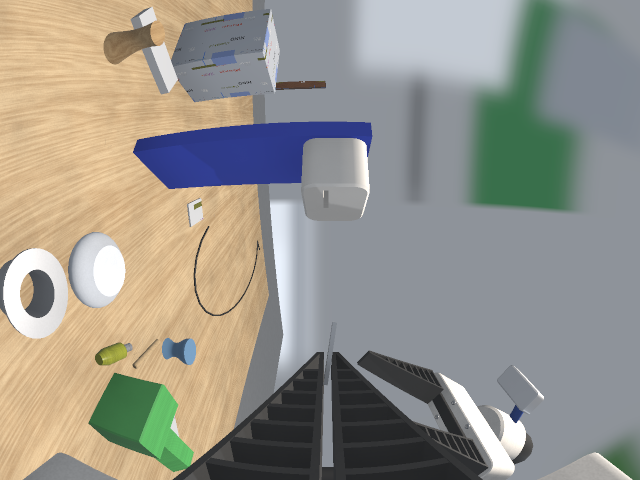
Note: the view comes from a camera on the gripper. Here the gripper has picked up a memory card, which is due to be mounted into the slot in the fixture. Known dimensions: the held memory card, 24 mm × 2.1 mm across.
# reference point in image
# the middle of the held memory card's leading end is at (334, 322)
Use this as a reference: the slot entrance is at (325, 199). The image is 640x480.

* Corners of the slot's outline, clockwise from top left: (323, 190), (328, 190), (328, 207), (323, 207)
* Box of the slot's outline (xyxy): [323, 190, 328, 207]
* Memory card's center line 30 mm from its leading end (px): (326, 377)
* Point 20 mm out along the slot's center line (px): (325, 229)
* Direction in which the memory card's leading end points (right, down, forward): [0.15, -0.95, 0.29]
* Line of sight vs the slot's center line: 64.3°
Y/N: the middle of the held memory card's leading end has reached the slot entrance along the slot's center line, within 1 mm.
No
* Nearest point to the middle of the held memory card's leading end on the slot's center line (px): (325, 322)
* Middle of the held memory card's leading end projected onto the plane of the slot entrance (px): (333, 193)
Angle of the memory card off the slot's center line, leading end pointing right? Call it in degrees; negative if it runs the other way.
+8.4
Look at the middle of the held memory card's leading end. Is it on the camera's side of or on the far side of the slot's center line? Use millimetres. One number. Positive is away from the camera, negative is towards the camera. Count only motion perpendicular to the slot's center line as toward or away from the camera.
-8
